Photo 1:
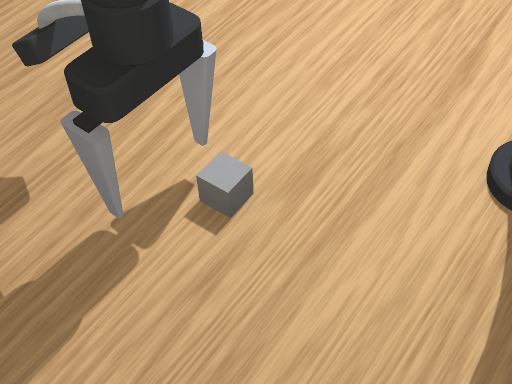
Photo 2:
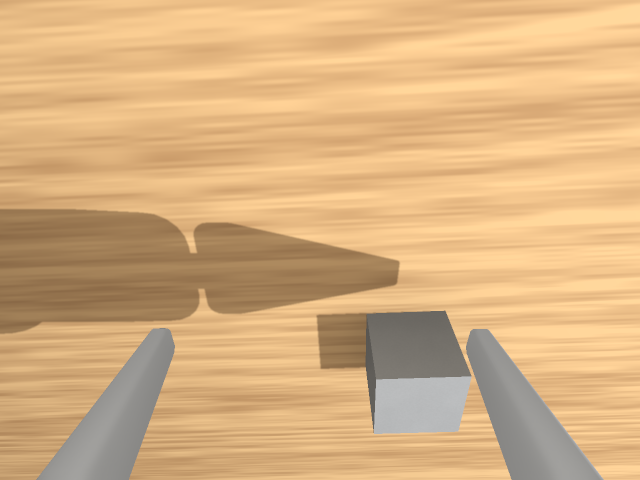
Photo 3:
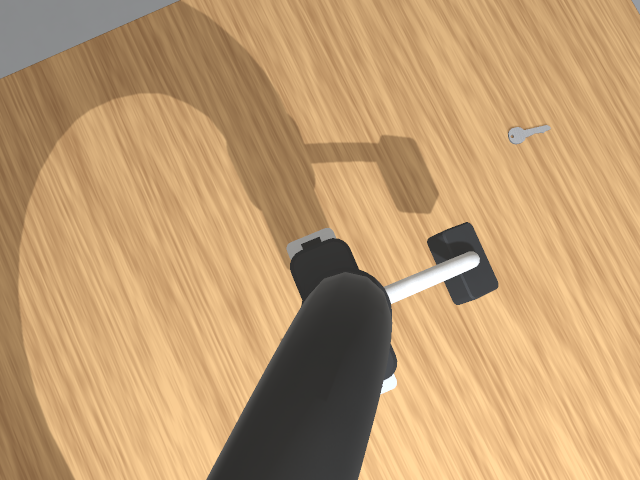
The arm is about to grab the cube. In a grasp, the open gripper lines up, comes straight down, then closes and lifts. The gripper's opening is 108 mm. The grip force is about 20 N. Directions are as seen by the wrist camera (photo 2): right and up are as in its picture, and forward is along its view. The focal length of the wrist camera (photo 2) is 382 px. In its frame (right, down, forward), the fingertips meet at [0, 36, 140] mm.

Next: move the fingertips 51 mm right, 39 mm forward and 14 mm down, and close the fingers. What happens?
It's held firmly, and lifts cleanly.
